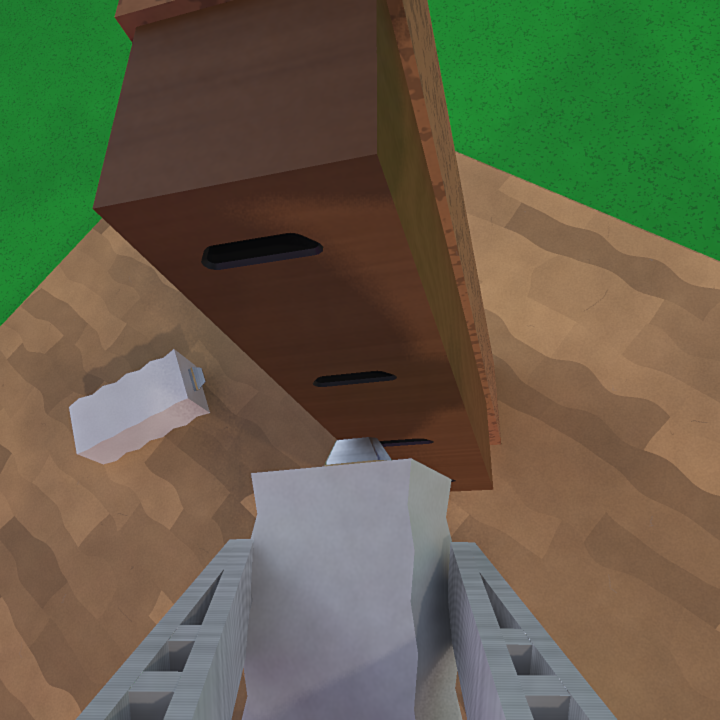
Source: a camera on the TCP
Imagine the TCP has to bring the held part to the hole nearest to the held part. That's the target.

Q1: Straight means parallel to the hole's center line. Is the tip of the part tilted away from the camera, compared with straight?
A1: No

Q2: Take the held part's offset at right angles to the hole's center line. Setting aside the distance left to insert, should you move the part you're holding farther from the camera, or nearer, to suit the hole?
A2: Nearer

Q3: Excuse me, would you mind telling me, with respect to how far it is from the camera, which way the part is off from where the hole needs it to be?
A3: Too far from the camera
